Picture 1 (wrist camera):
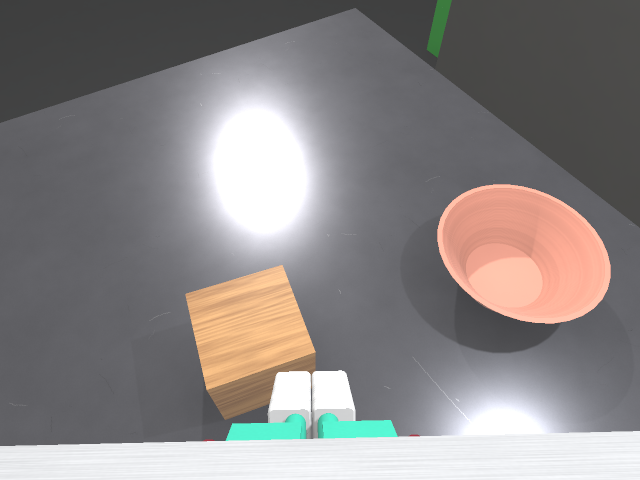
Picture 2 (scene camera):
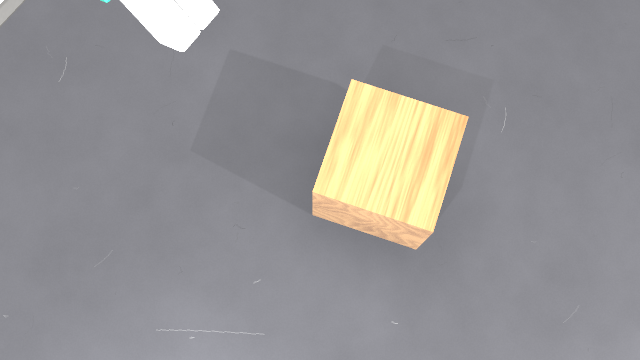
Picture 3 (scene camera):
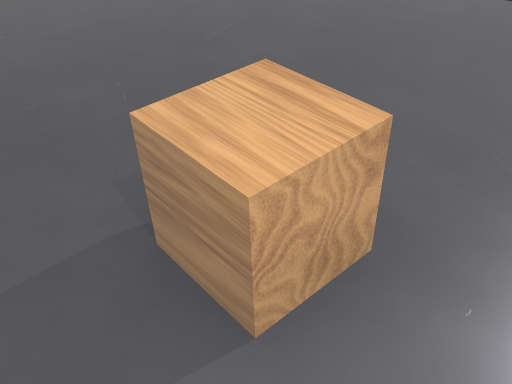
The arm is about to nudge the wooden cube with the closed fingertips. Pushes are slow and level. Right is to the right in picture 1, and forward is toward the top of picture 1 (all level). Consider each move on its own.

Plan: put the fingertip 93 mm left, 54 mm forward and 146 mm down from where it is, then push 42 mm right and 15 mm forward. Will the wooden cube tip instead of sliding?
No.

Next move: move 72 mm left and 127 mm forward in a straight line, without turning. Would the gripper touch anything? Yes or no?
No

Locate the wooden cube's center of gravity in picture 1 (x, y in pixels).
[253, 342]
